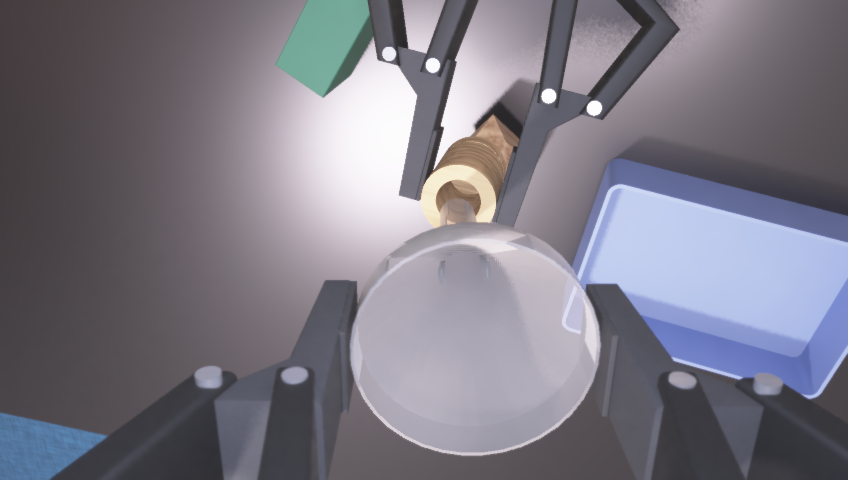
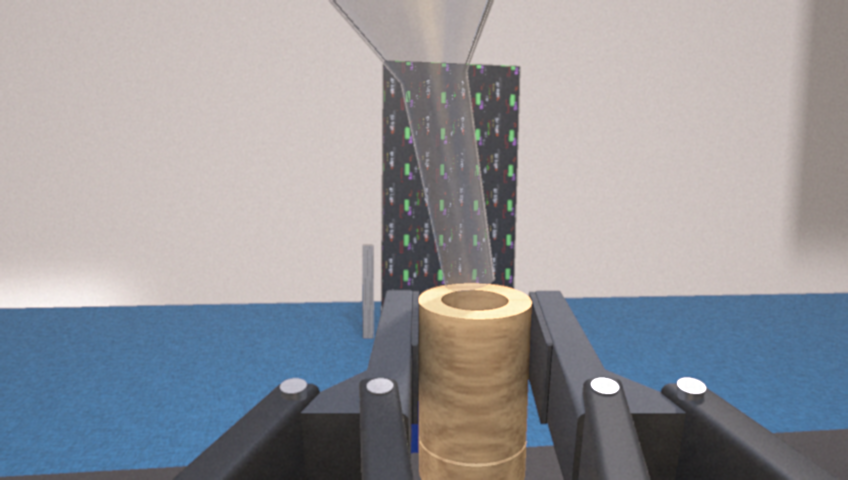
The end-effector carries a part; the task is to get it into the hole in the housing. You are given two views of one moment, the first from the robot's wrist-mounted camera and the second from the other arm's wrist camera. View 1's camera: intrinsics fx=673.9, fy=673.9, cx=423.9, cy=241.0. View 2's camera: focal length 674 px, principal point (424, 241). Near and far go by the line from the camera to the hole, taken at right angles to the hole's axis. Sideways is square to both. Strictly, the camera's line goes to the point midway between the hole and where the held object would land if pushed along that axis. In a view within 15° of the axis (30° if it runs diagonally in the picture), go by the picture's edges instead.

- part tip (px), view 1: (457, 214)
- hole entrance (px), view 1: (458, 201)
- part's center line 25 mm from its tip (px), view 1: (460, 241)
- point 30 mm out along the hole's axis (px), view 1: (444, 231)
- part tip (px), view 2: (469, 282)
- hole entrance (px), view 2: (474, 299)
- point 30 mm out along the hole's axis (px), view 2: (477, 171)
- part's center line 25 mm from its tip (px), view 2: (451, 179)
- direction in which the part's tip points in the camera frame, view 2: [0.18, 0.95, 0.26]
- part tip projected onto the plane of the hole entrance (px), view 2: (469, 295)
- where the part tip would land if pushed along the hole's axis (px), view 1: (458, 211)

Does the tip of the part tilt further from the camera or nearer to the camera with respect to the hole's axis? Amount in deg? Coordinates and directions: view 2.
3° further

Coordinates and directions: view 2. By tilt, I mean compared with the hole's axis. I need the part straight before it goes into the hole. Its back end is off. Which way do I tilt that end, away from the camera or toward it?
Away from the camera.

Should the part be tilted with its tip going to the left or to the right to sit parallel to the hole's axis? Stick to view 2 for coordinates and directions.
left

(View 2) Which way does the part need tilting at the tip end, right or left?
Left

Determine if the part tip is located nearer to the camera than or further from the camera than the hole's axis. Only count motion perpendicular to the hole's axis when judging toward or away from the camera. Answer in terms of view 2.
further

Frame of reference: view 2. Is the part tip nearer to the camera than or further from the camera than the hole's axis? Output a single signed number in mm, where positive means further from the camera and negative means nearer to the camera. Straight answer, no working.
3.5

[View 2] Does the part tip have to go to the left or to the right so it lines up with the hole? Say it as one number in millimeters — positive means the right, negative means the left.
1.3

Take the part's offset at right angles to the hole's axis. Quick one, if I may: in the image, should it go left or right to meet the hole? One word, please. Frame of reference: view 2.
right

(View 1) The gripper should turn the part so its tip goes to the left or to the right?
So the tip goes to the right.

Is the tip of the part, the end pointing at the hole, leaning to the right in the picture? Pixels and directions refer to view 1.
No
